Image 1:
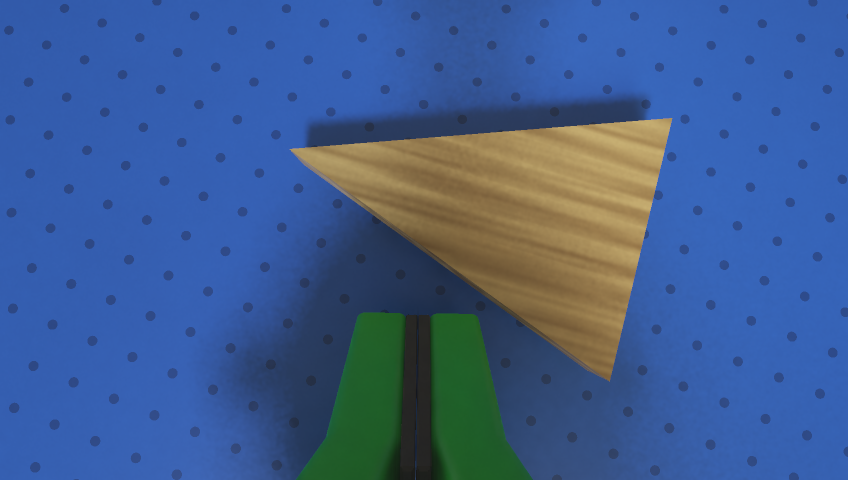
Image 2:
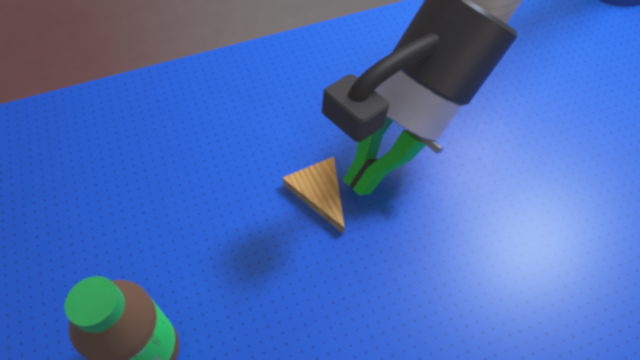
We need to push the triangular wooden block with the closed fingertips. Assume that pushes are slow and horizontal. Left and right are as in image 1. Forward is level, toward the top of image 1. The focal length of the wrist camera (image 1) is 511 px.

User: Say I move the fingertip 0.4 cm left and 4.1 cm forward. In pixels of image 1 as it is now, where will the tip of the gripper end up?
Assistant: (396, 146)

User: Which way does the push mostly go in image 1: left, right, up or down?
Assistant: up

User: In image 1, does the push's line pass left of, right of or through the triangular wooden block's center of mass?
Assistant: Left of it

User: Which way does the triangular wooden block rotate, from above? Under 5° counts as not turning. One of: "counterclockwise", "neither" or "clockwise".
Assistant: clockwise

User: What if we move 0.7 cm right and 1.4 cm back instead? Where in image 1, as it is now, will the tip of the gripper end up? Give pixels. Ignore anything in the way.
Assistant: (453, 424)
